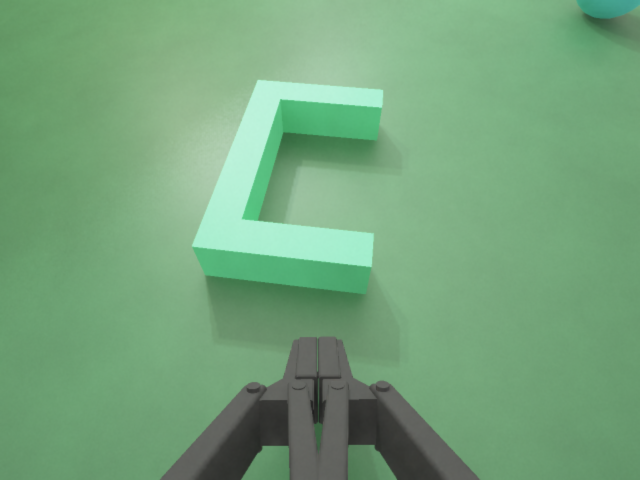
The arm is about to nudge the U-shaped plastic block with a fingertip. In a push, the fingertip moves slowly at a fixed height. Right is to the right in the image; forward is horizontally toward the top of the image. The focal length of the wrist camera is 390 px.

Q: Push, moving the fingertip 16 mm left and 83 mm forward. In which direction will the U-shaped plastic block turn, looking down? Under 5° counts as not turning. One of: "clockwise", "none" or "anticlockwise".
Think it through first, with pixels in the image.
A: The push goes from [317, 357] to [290, 213].
In the image, it goes mostly up.
The center of mass is at [284, 170].
The push's line passes through the center of mass.
Pushing up, through the center of mass, slides it with almost no turn.
Answer: none

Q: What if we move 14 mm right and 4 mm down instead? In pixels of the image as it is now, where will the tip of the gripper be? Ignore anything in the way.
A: [349, 359]

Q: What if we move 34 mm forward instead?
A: [317, 290]

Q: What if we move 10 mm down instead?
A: [317, 364]
